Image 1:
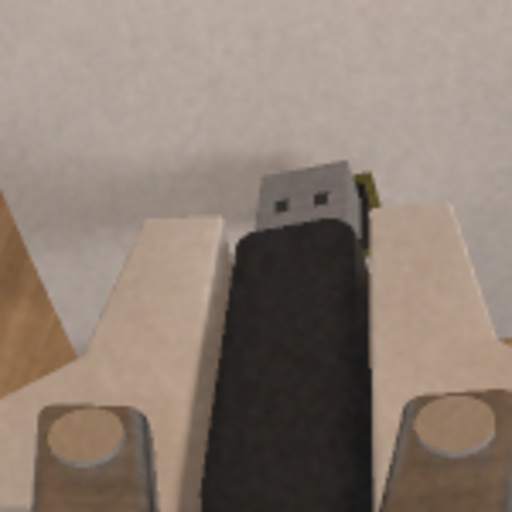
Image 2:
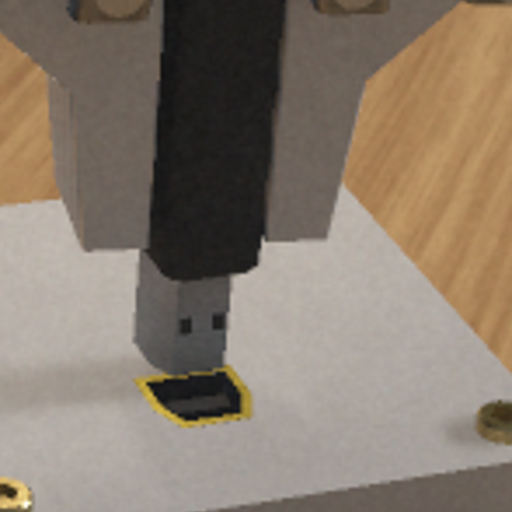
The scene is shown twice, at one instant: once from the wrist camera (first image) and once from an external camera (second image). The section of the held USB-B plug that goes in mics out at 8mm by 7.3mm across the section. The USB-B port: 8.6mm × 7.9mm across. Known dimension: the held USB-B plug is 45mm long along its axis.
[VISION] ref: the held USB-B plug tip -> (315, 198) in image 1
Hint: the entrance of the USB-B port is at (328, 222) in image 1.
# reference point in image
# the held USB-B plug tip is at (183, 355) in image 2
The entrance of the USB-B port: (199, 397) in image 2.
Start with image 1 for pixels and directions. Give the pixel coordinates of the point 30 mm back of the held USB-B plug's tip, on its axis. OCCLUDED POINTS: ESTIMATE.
(301, 433)
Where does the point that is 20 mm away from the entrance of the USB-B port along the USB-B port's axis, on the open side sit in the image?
(323, 364)
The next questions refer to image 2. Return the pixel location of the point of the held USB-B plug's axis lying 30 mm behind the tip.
(206, 75)
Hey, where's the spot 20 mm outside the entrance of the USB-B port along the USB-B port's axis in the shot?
(215, 215)
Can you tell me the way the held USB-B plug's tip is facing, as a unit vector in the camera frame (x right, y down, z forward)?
[-0.06, 0.80, 0.60]
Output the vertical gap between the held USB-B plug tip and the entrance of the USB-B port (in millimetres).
2.1 mm
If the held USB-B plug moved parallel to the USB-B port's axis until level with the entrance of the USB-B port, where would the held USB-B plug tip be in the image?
(182, 374)
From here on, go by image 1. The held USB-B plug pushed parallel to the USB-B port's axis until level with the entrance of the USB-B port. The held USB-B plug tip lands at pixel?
(315, 185)
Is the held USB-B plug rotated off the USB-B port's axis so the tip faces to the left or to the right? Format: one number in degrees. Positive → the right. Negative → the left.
0.0
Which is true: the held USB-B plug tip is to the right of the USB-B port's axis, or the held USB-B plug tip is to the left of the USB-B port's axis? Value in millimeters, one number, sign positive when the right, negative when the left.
-1.4
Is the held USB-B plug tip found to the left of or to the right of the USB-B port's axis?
Left
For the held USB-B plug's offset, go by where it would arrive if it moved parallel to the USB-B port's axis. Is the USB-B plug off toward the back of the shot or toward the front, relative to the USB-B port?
Toward the front
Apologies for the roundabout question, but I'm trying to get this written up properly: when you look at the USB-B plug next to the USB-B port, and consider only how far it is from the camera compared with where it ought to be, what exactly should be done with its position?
Move it farther from the camera
